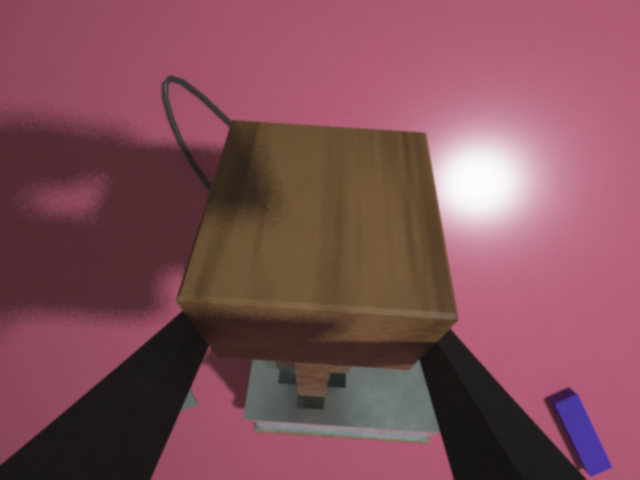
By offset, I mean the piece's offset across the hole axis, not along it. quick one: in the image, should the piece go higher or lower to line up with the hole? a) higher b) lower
b
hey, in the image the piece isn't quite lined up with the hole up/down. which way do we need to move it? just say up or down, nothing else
down
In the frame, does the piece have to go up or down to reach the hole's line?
It has to go down in the frame.
